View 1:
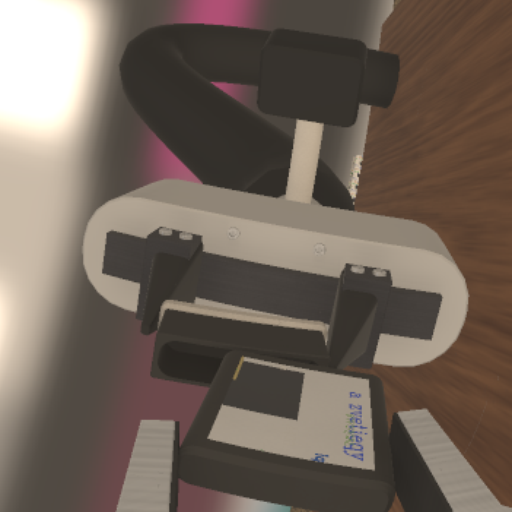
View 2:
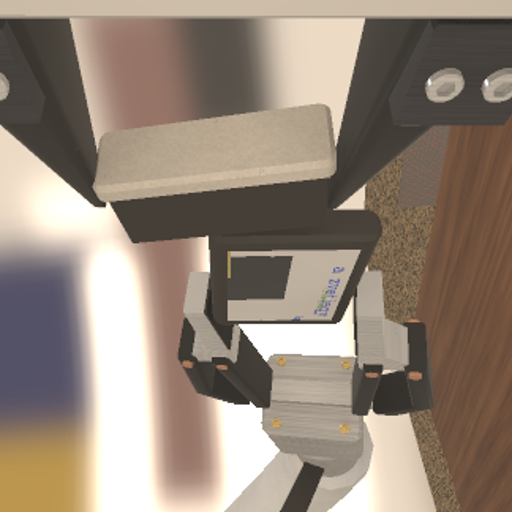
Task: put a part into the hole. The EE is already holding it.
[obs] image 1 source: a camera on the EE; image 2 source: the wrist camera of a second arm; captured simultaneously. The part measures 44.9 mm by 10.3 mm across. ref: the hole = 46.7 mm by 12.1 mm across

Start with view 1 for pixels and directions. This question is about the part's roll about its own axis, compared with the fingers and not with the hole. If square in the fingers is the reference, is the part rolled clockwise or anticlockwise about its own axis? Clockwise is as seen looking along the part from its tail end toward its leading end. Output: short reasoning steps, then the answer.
Across its leading end, its midline runs from [228, 362] to [376, 389]
Square in the fingers, that would run from [227, 371] to [378, 380]
So it's rolled about 8° clockwise
Answer: clockwise

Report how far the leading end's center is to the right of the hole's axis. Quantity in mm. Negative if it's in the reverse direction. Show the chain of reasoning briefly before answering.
Leading end at [302, 377], hole at [239, 369]
Gap along the axis ≈ 4.6 mm
Pushed straight in, it lands at [301, 369]
Its miss has a component of 61.4 px to the right
Scale that way ≈ 3.56 px/mm
Offset = 61.4 / 3.56 = 17.2 mm
Answer: 17.2

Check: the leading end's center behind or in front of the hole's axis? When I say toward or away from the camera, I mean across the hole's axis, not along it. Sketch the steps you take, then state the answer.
View 1: leading end at [302, 377], hole at [239, 369]
View 2: leading end at [294, 223], hole at [226, 211]
Let g be the gap along the axis, d the offset away from view 1's camera, and s the offset to the right in view 1
s ≈ 17.3 mm
In view 1 it looks 2.1 mm out along the axis: 0.47 g + 0.88 d - 0.09 s = 2.1
In view 2 it looks 7.5 mm out along the axis: 0.61 g - 0.72 d + 0.34 s = 7.5
Solving: g = 4.6 mm, d = 1.7 mm
Answer: behind

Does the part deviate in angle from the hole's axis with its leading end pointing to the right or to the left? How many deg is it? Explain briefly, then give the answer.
Leading end at [302, 377]
50 mm back along its center line: [284, 481]
If it were straight, that would be at [320, 488]
The difference has a component of 36.1 px to the left
At about 5.0 px/mm, that's 36.1 / 5.0 = 7.2 mm
Its tail end leans asin(7.2 / 50) = 8° that way, so its leading end points to the right
Answer: right, 8°

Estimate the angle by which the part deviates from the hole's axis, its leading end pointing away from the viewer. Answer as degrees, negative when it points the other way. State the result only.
3

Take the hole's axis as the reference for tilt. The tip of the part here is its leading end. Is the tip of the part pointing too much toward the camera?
No
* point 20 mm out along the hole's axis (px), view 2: [236, 252]
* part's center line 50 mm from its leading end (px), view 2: [278, 309]
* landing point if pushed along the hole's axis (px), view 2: [294, 212]

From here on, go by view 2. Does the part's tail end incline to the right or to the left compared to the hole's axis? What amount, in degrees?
left, 9°
